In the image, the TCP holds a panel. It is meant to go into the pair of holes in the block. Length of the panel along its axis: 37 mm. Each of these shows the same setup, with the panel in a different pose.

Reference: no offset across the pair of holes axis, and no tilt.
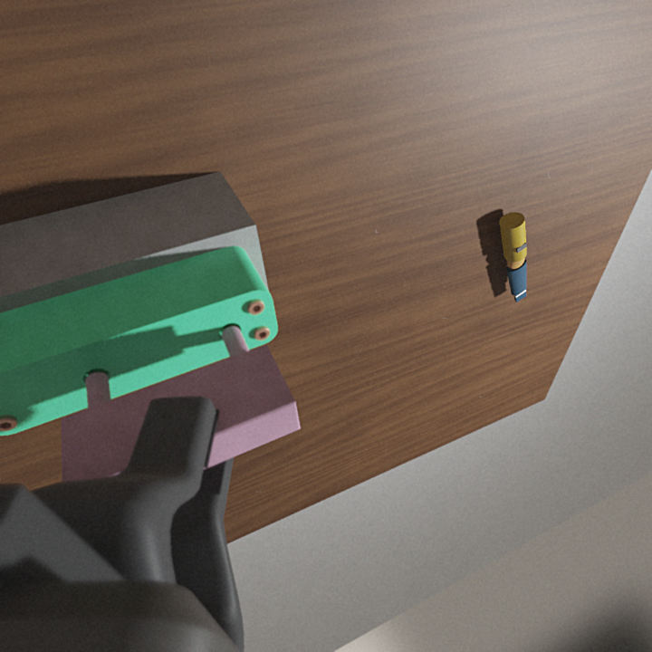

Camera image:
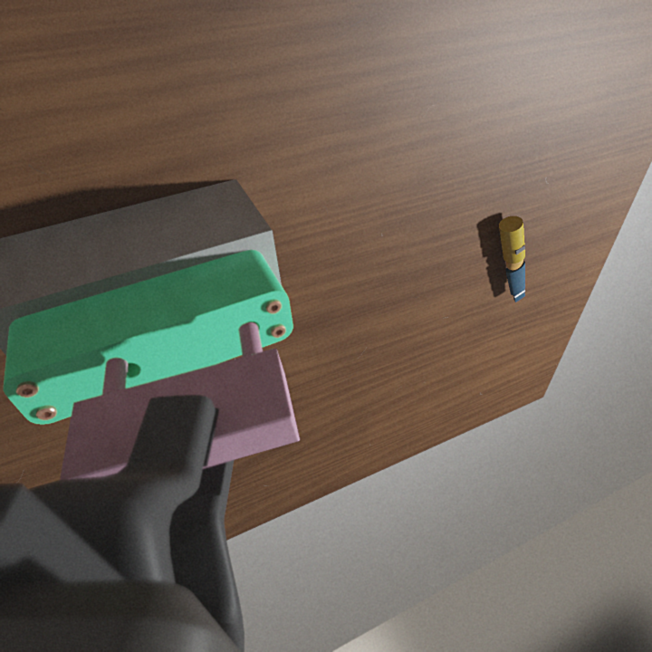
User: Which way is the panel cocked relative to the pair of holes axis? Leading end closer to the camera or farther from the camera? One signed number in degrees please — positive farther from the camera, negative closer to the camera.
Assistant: -3

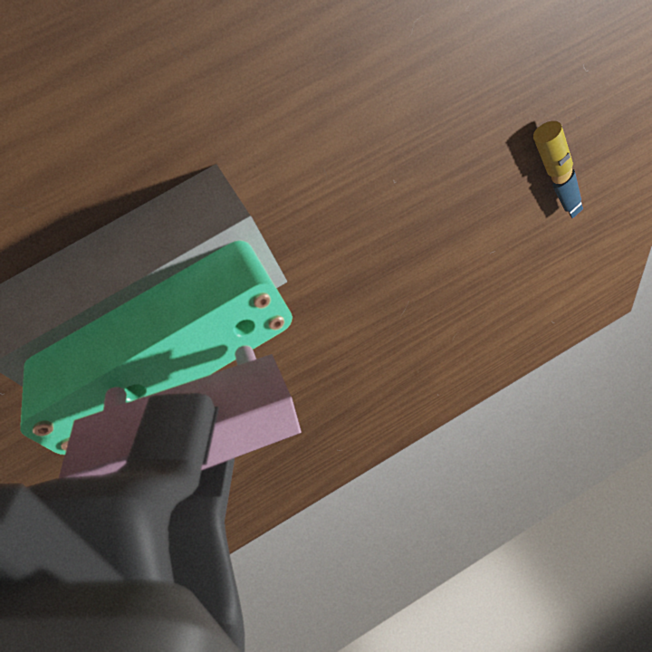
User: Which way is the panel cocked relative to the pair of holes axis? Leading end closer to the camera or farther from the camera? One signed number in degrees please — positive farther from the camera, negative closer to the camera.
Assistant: 15

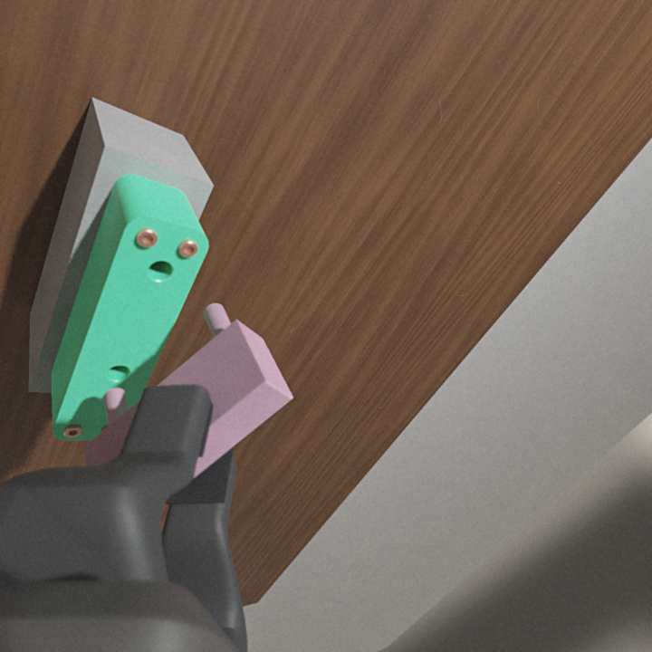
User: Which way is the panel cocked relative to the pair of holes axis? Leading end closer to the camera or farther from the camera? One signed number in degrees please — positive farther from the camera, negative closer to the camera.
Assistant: -1

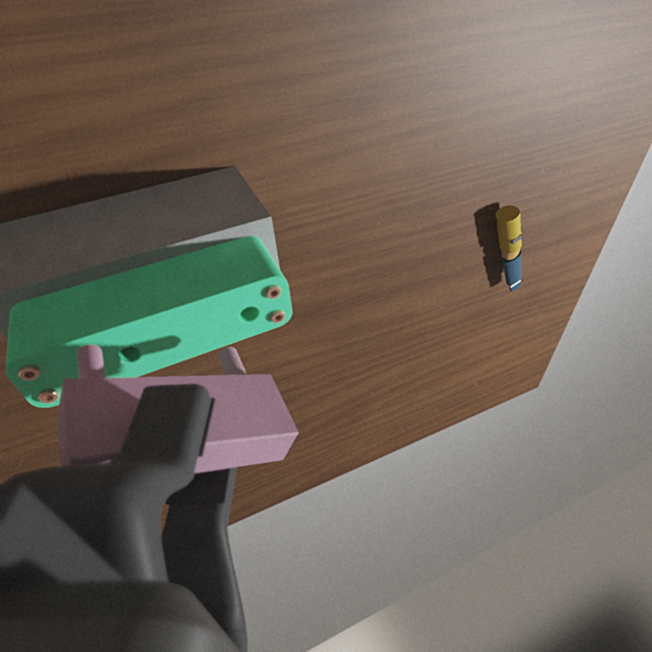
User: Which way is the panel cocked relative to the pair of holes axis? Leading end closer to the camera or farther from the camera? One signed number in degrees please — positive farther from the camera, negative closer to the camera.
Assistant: -2

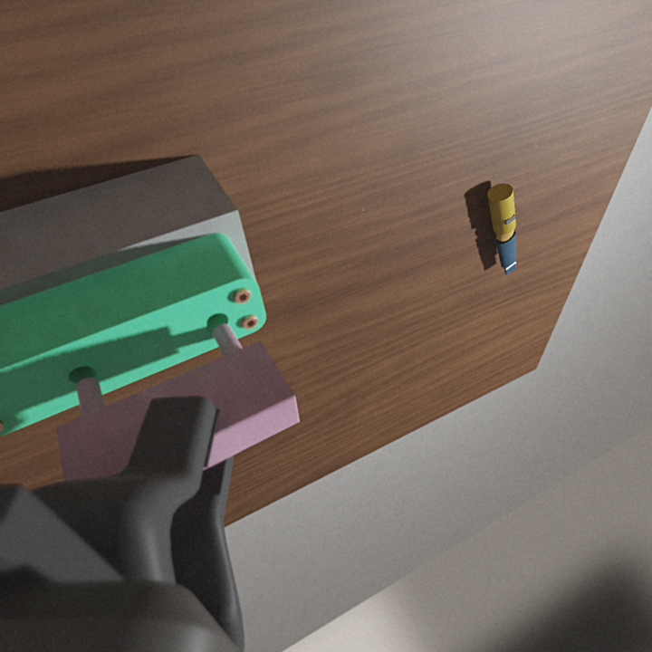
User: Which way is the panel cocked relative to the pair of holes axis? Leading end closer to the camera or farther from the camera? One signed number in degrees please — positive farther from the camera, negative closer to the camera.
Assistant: 1

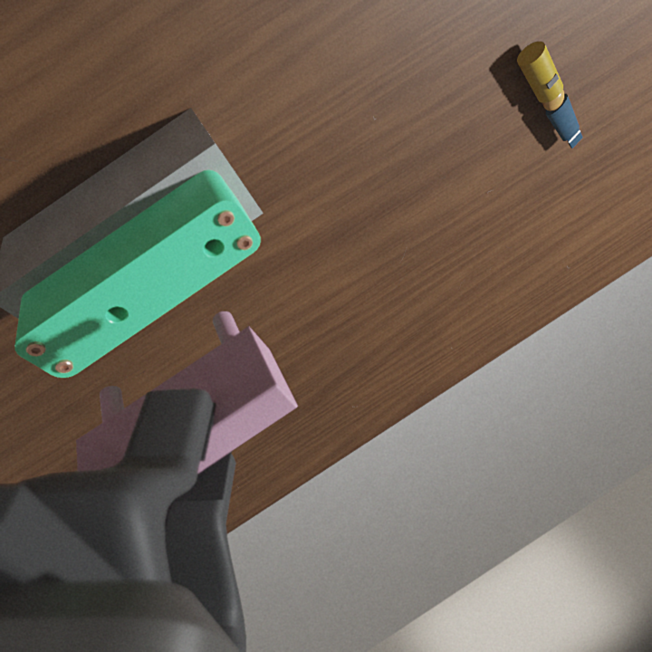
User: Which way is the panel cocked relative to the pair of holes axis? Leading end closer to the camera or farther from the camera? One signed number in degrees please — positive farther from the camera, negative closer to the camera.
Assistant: -1

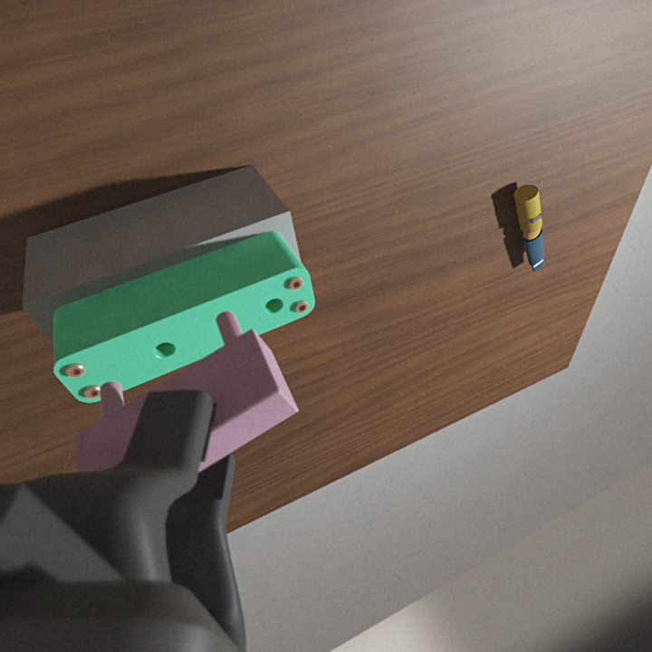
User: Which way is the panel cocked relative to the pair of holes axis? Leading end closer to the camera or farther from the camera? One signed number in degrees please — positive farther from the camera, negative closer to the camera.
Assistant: -2
